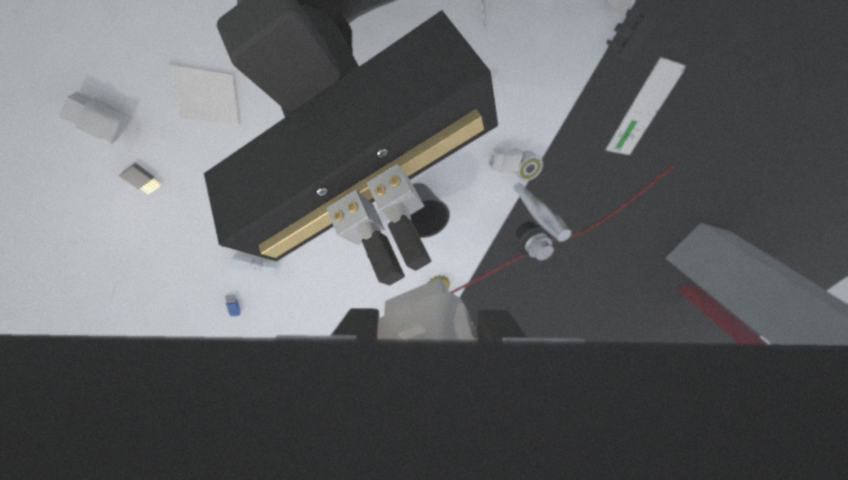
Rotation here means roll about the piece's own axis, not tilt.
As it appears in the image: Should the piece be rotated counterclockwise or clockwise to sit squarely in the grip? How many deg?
25 deg clockwise
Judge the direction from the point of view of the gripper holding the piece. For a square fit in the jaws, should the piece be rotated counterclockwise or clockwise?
Clockwise
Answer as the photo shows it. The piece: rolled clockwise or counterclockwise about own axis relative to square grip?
Counterclockwise
